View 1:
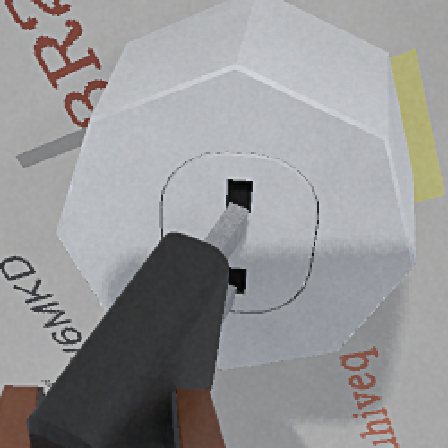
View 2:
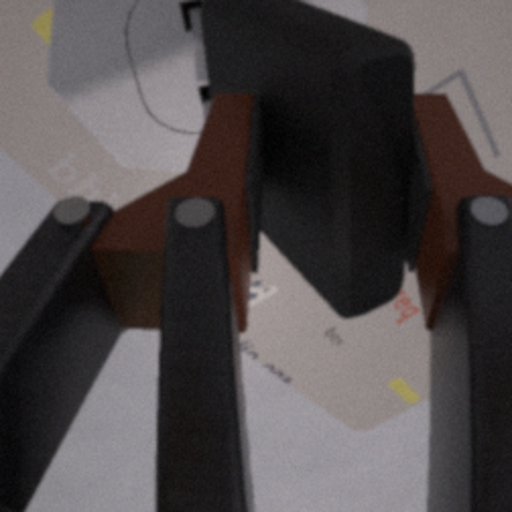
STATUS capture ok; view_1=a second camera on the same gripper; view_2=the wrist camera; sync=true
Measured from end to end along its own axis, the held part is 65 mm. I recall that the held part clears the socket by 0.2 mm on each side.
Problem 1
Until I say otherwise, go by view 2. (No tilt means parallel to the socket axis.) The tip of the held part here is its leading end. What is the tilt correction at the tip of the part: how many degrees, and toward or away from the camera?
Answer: 5.0° toward the camera
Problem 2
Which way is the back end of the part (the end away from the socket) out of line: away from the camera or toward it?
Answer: Toward it
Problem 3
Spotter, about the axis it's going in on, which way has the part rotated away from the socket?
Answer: Clockwise
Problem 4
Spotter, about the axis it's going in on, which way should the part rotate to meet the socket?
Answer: Counterclockwise
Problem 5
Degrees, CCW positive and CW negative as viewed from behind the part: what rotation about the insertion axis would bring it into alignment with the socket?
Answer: 5.7°
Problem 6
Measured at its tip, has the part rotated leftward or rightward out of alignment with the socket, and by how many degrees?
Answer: Leftward, 17.3°
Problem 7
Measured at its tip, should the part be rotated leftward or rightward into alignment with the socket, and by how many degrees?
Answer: Rightward, 17.3°
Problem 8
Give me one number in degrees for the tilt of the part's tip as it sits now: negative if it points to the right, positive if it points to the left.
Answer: +17.3°
